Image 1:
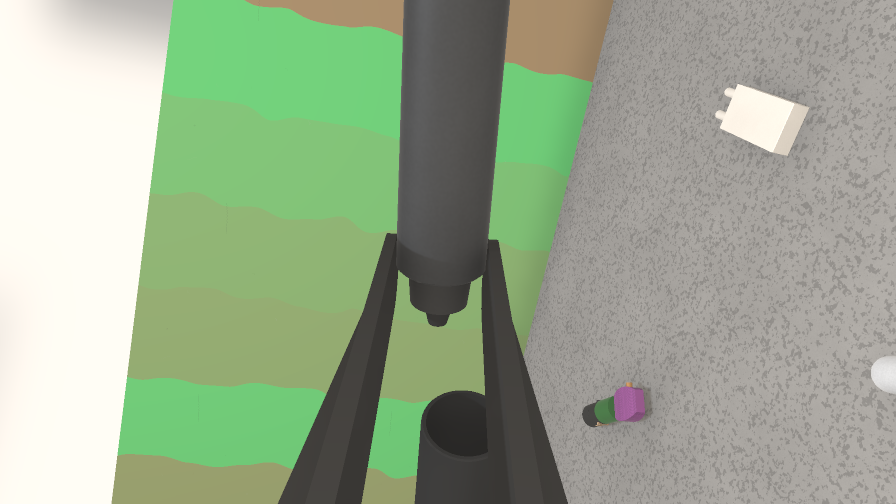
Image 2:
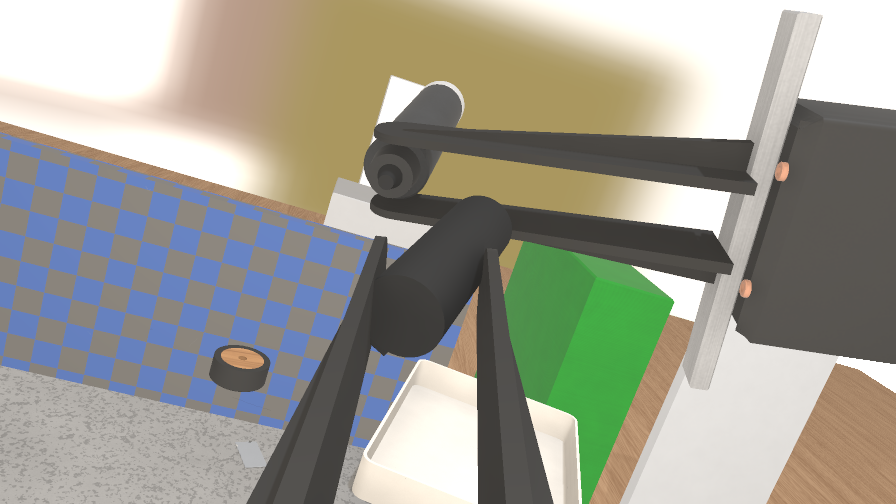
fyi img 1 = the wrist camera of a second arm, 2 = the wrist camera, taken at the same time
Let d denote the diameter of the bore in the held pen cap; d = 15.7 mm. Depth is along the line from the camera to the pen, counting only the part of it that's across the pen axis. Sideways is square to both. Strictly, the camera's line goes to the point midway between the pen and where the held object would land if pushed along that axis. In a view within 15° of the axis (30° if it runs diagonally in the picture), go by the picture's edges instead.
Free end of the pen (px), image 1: (437, 321)
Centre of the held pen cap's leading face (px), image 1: (465, 423)
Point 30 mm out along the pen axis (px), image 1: (431, 424)
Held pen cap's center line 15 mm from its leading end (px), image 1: (458, 469)
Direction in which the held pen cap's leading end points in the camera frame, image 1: [0.08, -0.81, -0.58]
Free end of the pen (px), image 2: (385, 182)
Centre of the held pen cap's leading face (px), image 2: (480, 226)
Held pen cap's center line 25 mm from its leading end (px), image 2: (451, 259)
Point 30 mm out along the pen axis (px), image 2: (358, 220)
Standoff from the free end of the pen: 6.1 mm
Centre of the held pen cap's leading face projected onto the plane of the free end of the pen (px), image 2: (482, 218)
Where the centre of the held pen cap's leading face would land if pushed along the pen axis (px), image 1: (467, 398)
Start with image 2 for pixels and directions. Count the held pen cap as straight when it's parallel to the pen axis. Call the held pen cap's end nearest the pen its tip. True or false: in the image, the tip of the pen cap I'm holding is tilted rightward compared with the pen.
True
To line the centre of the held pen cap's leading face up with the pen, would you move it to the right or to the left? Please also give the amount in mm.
28.5 mm left
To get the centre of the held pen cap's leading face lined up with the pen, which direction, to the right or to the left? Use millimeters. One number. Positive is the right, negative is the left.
-28.5
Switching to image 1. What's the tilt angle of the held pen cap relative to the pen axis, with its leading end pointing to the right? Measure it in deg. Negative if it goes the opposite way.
1.5
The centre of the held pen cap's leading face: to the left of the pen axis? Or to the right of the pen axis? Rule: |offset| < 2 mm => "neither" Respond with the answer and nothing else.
Right
